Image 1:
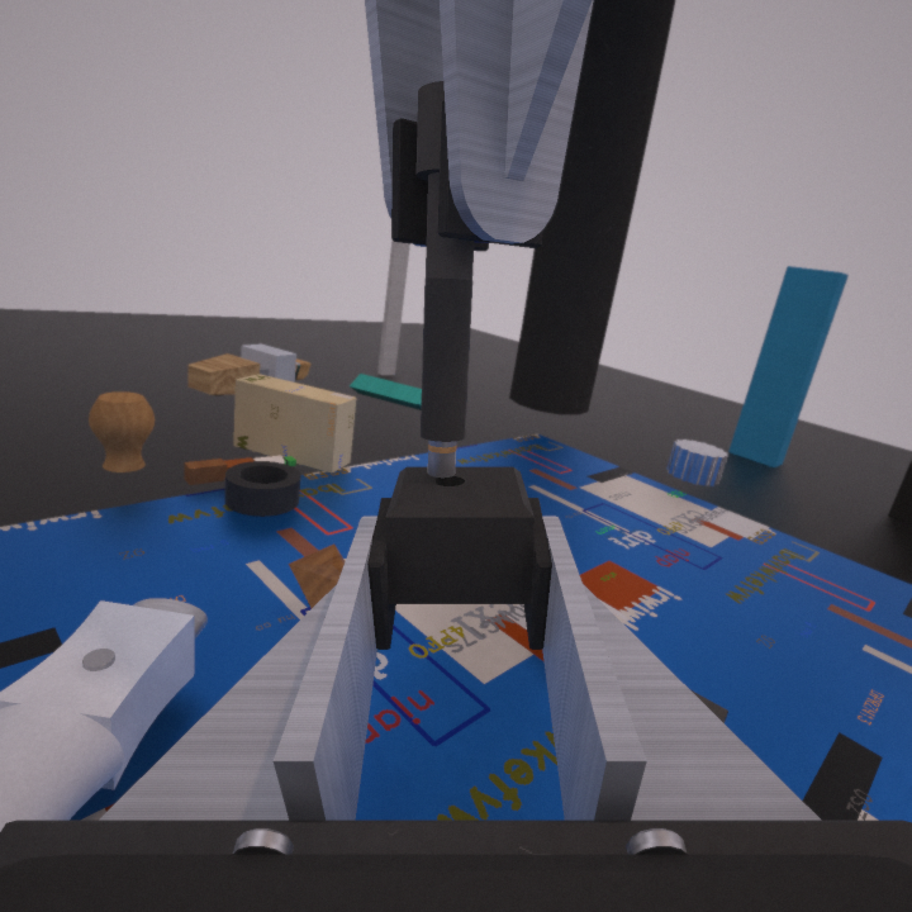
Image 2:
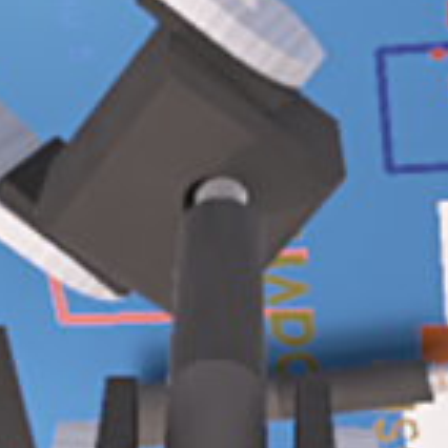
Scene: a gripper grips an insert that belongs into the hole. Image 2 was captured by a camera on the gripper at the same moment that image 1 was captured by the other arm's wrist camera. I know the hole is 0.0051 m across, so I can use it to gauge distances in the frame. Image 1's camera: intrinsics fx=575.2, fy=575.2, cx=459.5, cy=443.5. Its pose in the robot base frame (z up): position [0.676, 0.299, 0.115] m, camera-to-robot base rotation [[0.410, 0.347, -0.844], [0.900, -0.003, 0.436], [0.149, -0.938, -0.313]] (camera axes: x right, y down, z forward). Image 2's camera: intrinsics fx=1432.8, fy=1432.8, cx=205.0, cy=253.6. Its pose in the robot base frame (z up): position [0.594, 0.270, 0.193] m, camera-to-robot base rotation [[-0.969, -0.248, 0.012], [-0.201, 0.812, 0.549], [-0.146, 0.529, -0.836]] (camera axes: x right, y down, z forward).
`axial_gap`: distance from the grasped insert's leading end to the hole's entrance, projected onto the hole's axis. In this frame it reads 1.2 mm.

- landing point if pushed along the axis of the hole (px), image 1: (441, 480)
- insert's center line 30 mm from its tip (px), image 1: (448, 287)
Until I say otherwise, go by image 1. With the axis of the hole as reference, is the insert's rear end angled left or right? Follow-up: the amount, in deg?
right, 2.6°
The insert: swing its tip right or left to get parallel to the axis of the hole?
right
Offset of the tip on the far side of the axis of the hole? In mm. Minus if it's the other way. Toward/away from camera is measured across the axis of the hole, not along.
0.4
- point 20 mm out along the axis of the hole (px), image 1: (448, 361)
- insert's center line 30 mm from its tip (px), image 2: (217, 389)
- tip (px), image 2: (221, 199)
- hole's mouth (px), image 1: (449, 481)
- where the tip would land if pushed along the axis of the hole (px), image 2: (221, 194)
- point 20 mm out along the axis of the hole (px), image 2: (204, 306)
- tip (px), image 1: (441, 473)
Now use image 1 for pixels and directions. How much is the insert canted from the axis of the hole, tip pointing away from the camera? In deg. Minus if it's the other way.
-2.3
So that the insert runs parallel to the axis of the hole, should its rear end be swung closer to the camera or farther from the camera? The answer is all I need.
closer
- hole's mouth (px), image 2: (210, 202)
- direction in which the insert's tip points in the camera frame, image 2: [0.02, -0.50, 0.86]
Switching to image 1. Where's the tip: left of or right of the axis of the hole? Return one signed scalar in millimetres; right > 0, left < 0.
-1.3
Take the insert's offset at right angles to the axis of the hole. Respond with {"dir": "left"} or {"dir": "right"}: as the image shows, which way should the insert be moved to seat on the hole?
{"dir": "right"}
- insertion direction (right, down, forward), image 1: [0.00, 0.96, 0.28]
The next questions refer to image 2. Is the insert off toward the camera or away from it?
toward
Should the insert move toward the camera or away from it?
away
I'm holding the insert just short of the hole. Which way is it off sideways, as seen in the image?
Right.
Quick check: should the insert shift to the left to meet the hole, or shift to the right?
It should shift to the left.
